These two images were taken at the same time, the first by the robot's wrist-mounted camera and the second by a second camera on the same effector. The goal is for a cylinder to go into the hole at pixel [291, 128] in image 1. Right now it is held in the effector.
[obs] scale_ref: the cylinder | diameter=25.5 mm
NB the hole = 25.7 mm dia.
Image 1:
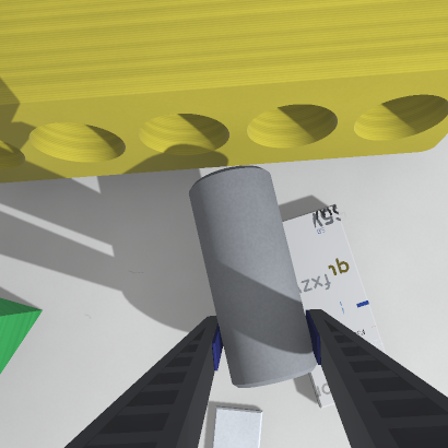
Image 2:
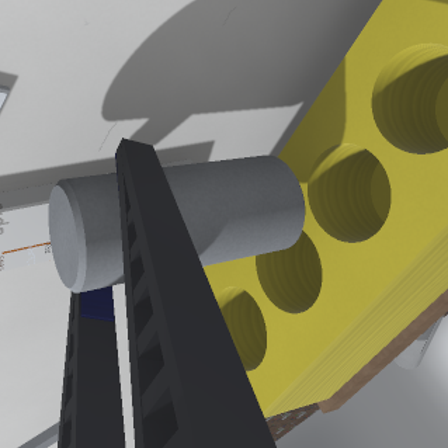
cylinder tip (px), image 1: (229, 182)
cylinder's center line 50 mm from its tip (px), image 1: (267, 343)
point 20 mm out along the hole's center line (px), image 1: (296, 197)
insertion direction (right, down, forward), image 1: [-0.06, -0.99, 0.08]
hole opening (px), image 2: (286, 267)
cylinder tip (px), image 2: (275, 201)
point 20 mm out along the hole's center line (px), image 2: (233, 273)
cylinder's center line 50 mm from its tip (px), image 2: (103, 229)
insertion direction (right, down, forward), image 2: [0.86, 0.06, 0.51]
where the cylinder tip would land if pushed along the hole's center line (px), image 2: (305, 200)
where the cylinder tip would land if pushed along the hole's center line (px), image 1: (227, 145)

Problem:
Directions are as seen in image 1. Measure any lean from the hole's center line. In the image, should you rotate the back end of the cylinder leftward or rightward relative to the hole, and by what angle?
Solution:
Leftward, 10°

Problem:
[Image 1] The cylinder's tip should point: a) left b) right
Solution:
b

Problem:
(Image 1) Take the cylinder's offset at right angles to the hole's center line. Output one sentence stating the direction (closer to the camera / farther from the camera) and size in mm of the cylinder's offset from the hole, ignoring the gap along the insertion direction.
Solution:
The cylinder is 7.8 mm farther from the camera.

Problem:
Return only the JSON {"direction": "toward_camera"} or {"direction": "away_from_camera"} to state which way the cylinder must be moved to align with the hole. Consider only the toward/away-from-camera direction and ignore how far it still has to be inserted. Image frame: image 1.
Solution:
{"direction": "toward_camera"}
